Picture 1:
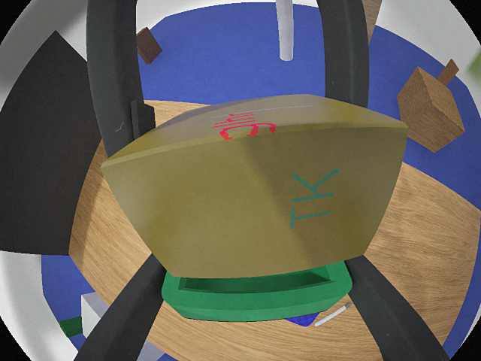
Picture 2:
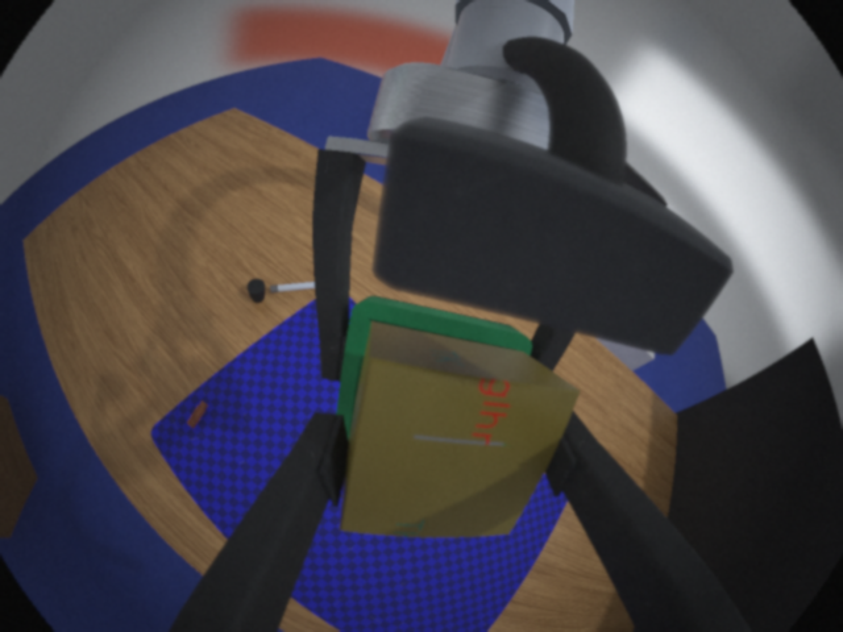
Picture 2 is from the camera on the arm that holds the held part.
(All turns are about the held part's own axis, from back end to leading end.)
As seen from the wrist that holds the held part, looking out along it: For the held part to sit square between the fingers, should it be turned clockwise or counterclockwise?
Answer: Counterclockwise
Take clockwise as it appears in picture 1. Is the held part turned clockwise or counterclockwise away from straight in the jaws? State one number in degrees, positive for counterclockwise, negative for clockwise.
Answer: -14
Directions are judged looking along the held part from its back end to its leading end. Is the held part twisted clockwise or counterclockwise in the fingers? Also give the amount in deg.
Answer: Clockwise, 14°
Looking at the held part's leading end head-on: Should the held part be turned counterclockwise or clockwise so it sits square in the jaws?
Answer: Clockwise
